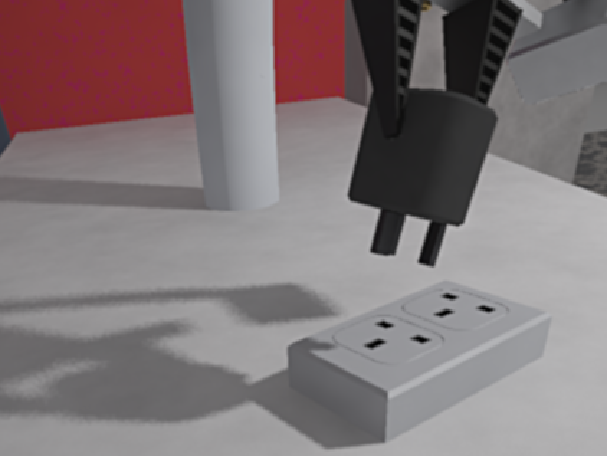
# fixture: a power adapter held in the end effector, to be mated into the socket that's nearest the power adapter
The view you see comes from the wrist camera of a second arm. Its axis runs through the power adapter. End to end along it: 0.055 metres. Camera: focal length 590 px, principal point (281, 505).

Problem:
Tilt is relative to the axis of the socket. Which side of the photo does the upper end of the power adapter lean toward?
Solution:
The right.
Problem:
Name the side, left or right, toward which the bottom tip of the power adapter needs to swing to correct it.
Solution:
right
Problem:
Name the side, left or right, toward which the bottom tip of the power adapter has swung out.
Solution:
left
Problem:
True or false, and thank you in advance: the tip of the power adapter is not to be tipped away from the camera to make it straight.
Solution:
False
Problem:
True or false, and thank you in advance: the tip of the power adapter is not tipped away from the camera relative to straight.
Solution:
True
